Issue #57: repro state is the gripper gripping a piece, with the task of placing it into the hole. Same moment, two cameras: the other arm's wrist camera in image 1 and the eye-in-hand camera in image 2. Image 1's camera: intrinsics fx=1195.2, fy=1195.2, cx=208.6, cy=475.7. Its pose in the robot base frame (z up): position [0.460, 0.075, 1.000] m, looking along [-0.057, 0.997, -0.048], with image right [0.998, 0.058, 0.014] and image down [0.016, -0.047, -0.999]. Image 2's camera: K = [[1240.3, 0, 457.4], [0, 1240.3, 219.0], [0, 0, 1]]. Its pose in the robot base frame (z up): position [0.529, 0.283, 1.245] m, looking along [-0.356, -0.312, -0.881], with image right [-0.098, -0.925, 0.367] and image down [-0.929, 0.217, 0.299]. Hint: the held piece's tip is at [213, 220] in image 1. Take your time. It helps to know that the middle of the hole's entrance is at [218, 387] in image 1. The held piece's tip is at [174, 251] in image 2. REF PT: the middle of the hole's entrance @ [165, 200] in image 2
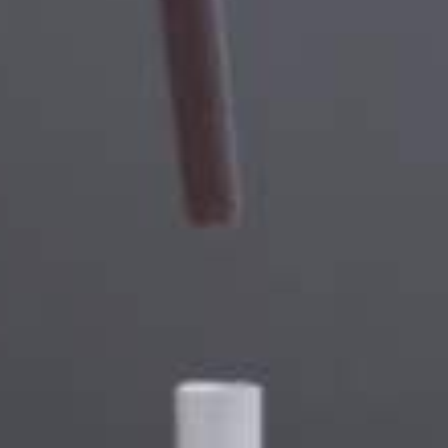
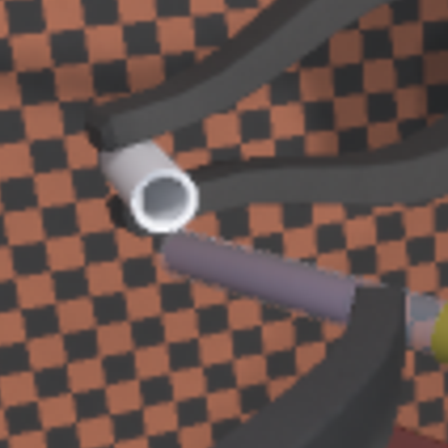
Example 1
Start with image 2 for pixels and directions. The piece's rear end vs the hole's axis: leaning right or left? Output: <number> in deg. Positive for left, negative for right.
-32
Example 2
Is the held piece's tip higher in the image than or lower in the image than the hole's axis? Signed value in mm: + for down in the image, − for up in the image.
1.6
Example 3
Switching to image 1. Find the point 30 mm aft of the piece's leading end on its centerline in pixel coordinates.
[190, 24]
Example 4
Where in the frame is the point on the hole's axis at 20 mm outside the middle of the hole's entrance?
[218, 255]
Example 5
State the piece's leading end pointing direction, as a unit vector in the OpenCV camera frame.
[0.11, 0.78, 0.61]
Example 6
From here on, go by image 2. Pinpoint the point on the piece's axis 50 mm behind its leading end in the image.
[402, 316]
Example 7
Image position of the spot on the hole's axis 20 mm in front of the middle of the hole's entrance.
[190, 230]
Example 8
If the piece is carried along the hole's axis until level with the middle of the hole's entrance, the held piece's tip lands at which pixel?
[143, 211]
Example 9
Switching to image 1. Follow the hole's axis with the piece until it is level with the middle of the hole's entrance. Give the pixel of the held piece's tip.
[212, 385]
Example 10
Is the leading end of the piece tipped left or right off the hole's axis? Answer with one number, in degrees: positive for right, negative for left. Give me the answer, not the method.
6
